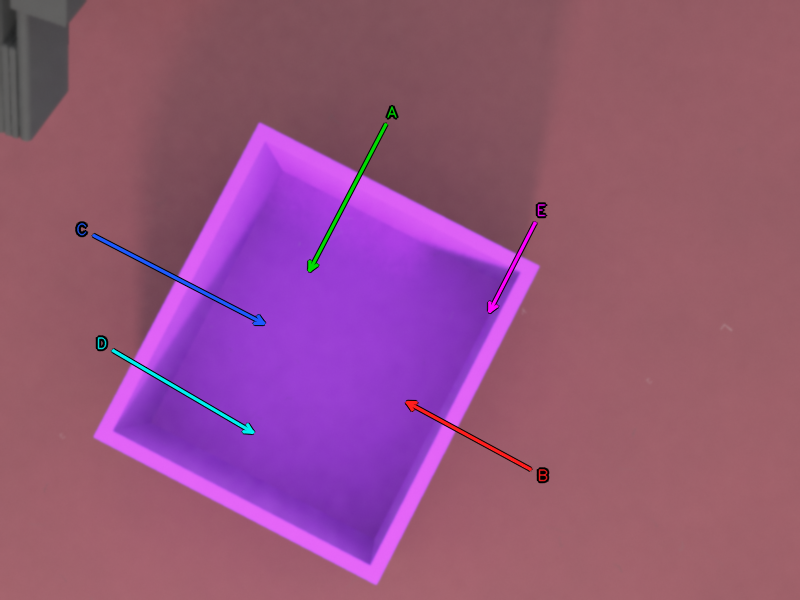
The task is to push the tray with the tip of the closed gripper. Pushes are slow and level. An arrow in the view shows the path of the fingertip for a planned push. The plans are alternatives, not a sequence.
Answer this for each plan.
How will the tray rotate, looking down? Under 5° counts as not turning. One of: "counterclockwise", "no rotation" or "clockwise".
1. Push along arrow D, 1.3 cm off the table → counterclockwise
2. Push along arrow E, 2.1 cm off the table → clockwise
